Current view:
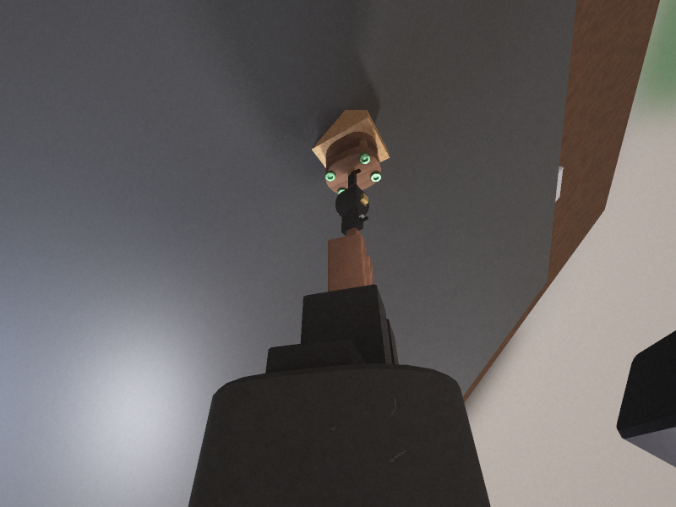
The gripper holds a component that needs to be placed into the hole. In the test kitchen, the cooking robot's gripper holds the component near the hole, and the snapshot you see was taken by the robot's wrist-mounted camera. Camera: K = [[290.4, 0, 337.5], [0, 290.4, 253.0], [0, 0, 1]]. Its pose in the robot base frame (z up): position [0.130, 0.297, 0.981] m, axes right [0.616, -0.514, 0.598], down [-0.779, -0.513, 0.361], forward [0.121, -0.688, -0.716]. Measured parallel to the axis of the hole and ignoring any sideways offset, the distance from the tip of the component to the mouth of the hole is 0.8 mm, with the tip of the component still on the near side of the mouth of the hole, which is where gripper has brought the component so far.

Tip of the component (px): (352,174)
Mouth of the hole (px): (356,172)
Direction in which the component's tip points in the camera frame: [0.03, -0.80, 0.60]
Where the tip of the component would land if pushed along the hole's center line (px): (352,174)
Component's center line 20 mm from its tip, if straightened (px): (354,198)
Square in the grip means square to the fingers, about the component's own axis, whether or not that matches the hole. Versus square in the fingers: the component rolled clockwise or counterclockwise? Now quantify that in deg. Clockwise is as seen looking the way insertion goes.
Can't tell exactly from this view: somewhere between 3° clockwise and 29° counterclockwise. I'd look again from closer, or from another side.
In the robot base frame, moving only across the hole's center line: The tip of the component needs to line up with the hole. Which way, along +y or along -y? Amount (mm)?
0.1 mm +y
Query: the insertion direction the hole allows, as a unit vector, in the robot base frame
[0.68, 0.00, -0.73]
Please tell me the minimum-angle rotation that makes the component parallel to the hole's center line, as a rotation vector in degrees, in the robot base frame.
[1, 3, 1]
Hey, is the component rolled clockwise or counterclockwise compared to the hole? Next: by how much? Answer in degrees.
Can't tell exactly from this view: somewhere between 17° clockwise and 15° counterclockwise. I'd look again from closer, or from another side.
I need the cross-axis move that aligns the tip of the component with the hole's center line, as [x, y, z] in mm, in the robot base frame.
[1.9, 0.1, 1.8]
